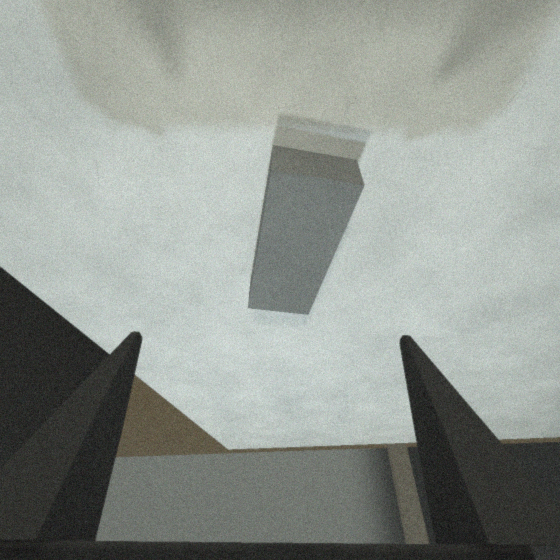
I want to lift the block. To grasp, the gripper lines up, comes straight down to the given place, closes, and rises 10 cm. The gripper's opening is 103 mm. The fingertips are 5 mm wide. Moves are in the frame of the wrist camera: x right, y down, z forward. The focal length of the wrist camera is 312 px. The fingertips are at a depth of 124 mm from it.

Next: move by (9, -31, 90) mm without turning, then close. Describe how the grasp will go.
It's held firmly, and lifts cleanly.
